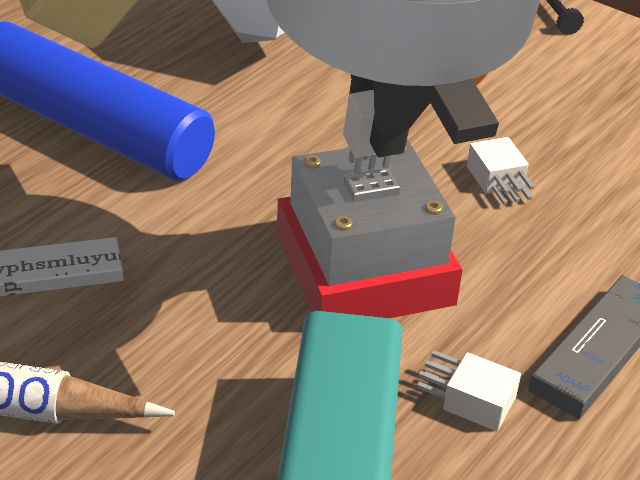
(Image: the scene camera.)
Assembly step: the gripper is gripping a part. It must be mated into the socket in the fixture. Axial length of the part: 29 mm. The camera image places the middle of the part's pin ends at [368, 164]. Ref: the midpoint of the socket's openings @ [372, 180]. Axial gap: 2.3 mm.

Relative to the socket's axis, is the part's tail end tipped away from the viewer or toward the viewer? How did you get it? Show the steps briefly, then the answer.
If it were straight, the part would be seen about 53° from end-on
It's seen about 45° from end-on
Its tail end leans 53 - 45 = 8° toward the viewer, so its tip points away from the viewer
So: Toward
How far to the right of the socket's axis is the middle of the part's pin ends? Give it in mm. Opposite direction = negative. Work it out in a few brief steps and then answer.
Tip at [368, 164], socket at [372, 180]
Gap along the axis ≈ 2.3 mm
Pushed straight in, it lands at [367, 169]
Its miss has a component of 5.3 px to the left
Scale that way ≈ 3.02 px/mm
Offset = 5.3 / 3.02 = 1.8 mm
So: -1.8
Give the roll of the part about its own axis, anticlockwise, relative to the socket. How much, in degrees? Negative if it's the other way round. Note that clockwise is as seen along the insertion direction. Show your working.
Across its tip, its midline runs from [351, 167] to [384, 160]
Matched to the socket, that would run from [351, 166] to [384, 161]
So it's rolled about 2° anticlockwise
So: 2
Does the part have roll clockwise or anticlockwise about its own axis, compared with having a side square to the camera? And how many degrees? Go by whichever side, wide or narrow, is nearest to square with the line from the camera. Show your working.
Across its tip, its midline runs from [351, 167] to [384, 160]
Square to the camera, that would run from [350, 160] to [385, 167]
So it's rolled about 28° anticlockwise
So: 28° anticlockwise
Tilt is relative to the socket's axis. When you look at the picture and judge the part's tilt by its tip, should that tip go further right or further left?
The tip should go further right.
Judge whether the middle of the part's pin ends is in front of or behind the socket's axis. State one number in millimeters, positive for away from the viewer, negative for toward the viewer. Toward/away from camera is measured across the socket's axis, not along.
5.5
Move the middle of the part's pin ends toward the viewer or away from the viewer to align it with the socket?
Toward
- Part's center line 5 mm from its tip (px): [370, 153]
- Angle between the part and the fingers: 0°
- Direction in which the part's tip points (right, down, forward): [-0.10, 0.65, 0.76]
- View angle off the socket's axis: 52°
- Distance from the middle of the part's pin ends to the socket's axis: 5.8 mm
